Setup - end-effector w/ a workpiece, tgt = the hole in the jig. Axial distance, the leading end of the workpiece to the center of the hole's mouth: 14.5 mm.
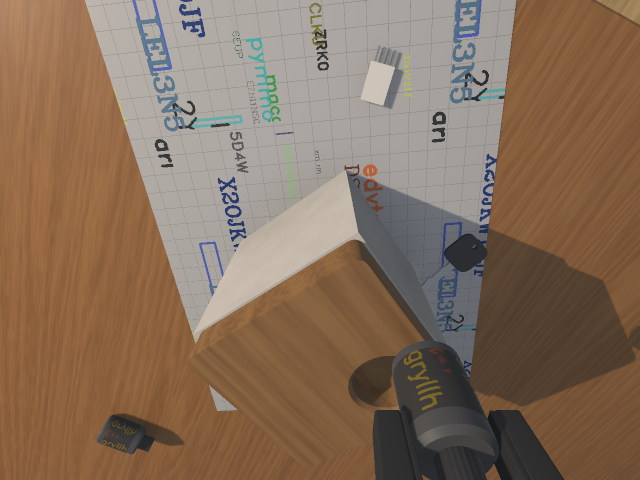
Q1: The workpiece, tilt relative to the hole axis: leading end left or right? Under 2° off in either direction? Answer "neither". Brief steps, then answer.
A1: Leading end at (424, 363)
30 mm back along its center line: (446, 431)
If it were straight, that would be at (448, 433)
The difference has a component of 1.4 px left
At about 3.16 px/mm, that's 1.4 / 3.16 = 0.4 mm
Its back end leans asin(0.4 / 30) = 1° that way, so its leading end points right
So: neither

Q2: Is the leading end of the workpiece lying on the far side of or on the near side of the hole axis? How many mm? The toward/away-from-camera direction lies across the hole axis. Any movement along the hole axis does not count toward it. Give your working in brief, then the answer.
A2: Leading end at (424, 363), hole at (388, 386)
Gap along the axis ≈ 14.5 mm
Pushed straight in, it lands at (416, 338)
Its miss has a component of 41.2 px to the near side
Scale that way ≈ 1.63 px/mm
Offset = 41.2 / 1.63 = 25.3 mm
So: Near side, 25.3 mm

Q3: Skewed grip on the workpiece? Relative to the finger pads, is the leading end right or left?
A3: Right

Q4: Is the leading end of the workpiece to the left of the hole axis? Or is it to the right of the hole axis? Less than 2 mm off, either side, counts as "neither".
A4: Right
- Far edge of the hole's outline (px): (395, 410)
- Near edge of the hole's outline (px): (380, 360)
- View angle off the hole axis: 49°
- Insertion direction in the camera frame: [0.02, -0.43, 0.90]
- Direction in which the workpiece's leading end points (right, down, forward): [0.04, -0.41, 0.91]
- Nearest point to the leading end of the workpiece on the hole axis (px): (393, 413)
